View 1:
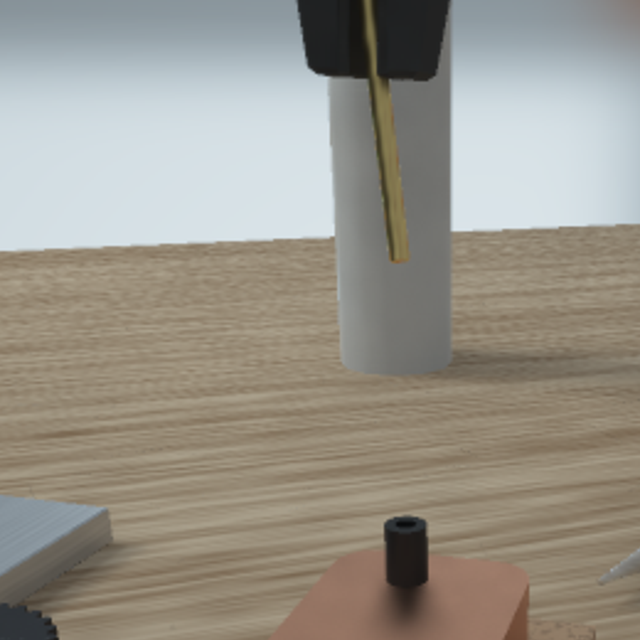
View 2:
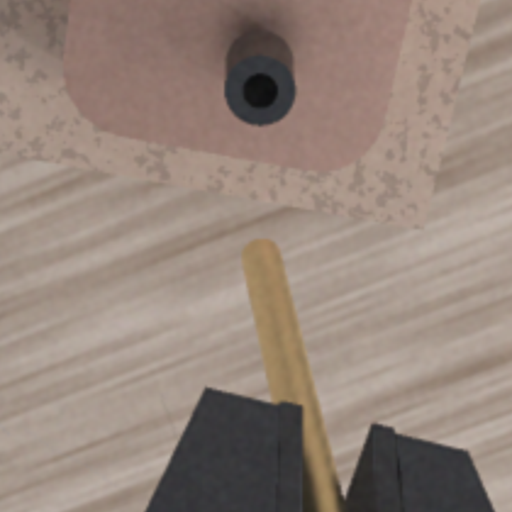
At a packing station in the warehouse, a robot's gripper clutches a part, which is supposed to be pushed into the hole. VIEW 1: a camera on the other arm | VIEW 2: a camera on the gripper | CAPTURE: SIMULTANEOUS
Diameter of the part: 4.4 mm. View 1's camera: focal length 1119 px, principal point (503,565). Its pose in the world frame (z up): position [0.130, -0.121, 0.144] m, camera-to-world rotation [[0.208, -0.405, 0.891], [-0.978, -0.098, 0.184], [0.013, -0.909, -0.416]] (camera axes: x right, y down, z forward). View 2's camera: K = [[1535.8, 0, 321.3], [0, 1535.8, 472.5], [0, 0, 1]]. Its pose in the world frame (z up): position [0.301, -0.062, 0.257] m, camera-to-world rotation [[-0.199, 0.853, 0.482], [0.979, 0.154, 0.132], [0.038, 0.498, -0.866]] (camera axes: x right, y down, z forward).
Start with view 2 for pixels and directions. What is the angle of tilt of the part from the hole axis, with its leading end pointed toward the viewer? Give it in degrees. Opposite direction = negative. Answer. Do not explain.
+8

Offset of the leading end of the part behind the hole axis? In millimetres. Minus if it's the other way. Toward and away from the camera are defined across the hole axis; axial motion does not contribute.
+0.6

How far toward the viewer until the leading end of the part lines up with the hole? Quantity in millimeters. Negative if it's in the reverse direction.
+0.6

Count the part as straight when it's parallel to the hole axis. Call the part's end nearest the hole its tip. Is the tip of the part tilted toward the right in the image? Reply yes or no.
no

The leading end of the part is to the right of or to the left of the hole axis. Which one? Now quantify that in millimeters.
Left, 0.2 mm

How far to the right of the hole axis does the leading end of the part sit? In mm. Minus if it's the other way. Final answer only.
-0.2
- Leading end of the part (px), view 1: (400,262)
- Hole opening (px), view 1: (405,524)
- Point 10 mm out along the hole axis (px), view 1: (404,483)
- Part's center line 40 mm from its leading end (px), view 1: (375,57)
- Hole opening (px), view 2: (260,91)
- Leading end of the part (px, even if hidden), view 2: (260,253)
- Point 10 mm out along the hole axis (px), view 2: (260,112)
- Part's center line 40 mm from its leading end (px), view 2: (314,484)
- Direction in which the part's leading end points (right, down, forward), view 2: [-0.15, -0.61, 0.78]
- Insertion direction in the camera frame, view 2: [-0.04, -0.50, 0.87]
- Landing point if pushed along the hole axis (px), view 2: (259,95)
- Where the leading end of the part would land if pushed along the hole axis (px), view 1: (406,523)
